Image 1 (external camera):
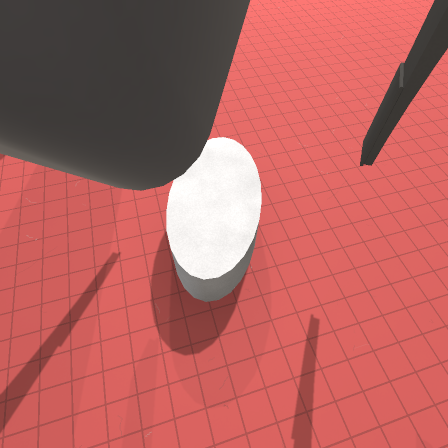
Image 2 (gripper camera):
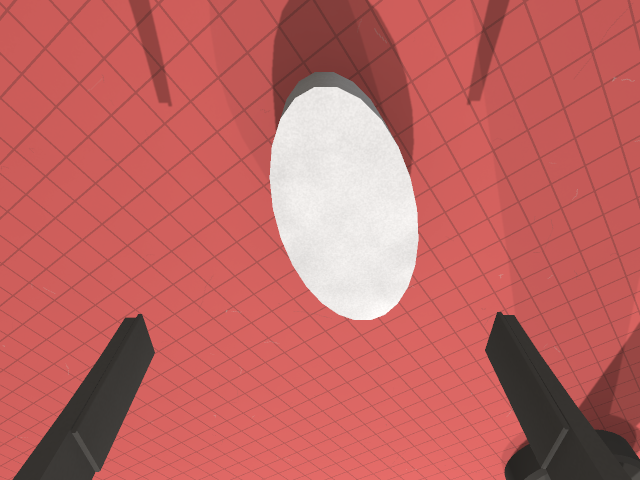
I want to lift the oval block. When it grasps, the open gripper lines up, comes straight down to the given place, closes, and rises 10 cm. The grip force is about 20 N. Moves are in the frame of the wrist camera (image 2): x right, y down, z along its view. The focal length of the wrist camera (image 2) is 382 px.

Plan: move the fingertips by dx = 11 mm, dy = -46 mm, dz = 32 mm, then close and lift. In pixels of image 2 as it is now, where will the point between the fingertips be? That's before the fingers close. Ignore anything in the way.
(346, 198)

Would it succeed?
Yes.

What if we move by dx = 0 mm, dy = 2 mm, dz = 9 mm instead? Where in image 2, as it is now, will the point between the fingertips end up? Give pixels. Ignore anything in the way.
(319, 332)

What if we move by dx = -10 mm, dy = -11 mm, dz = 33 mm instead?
(294, 285)
